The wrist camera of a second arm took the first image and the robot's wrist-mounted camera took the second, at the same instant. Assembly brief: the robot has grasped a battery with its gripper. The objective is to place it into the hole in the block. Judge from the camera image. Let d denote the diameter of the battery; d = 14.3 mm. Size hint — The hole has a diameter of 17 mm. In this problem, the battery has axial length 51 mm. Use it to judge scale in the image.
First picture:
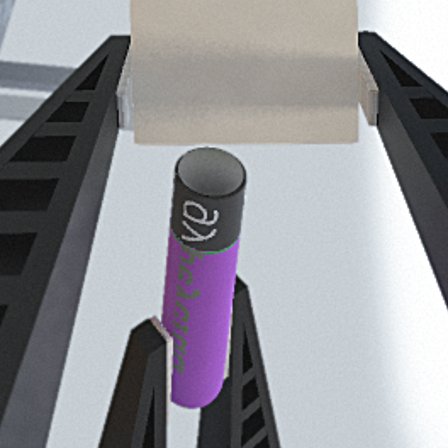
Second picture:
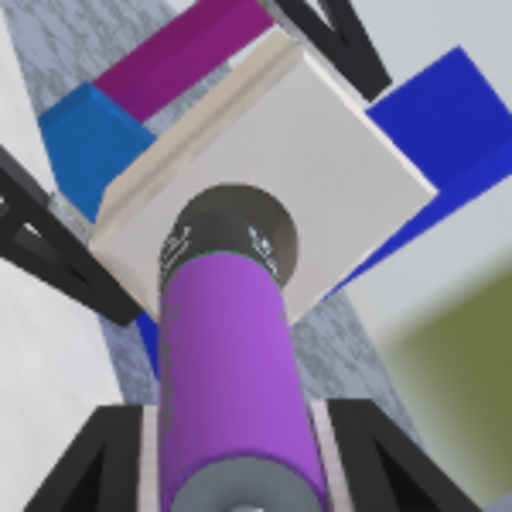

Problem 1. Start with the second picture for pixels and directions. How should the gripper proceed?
Tilt the battery's tail end 11 deg up in the image, pivoting on its tip. Move the battery 2.8 mm right. Then slide it straight in.
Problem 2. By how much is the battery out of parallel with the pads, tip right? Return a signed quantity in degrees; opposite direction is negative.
0
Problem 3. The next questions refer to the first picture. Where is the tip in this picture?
(210, 170)
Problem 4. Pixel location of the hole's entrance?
(218, 112)
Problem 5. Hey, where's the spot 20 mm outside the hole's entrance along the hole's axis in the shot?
(221, 209)
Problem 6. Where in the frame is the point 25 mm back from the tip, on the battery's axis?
(200, 276)
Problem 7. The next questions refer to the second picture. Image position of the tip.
(216, 264)
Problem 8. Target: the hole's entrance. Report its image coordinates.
(234, 246)
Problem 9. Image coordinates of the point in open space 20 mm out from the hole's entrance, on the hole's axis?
(242, 288)
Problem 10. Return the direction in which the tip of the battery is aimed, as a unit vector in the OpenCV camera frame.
[0.05, -0.25, 0.97]
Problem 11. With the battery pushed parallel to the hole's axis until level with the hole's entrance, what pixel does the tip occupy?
(213, 244)
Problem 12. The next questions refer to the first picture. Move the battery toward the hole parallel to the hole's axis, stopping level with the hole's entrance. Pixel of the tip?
(209, 118)
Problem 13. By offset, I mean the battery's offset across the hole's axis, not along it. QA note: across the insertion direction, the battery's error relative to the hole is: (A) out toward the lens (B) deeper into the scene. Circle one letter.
A
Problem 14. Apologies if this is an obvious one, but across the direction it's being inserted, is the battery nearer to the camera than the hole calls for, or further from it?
nearer
